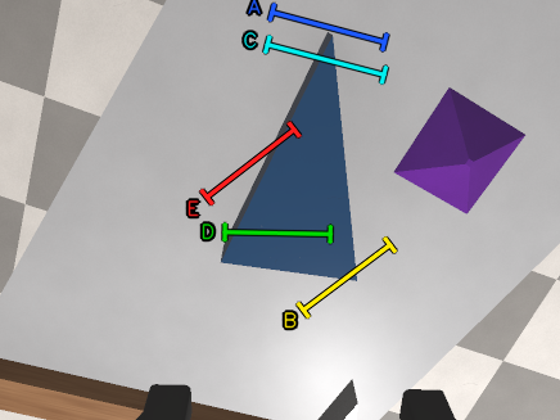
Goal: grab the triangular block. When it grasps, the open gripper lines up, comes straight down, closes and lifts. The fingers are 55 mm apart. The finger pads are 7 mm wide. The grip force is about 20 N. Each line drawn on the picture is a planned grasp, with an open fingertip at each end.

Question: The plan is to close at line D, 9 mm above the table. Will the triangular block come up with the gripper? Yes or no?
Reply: No
